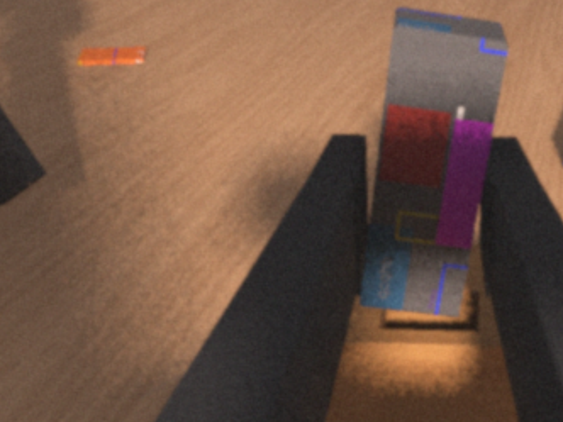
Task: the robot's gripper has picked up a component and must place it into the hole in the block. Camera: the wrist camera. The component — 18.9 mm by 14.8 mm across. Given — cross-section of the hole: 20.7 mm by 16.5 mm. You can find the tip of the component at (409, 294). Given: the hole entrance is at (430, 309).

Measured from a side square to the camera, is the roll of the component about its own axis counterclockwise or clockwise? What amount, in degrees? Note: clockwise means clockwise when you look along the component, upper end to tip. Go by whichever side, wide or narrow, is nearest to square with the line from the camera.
Counterclockwise, 3 degrees
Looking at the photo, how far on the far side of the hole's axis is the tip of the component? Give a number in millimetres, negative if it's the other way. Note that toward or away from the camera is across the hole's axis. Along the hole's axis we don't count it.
-11
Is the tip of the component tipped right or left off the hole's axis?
Left
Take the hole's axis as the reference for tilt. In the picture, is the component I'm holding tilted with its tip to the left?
Yes
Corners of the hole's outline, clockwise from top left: (385, 288), (478, 290), (479, 331), (378, 329)
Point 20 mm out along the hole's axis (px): (431, 225)
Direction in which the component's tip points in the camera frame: [-0.16, 0.87, 0.47]
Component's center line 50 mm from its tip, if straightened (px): (409, 40)
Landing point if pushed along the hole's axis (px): (409, 336)
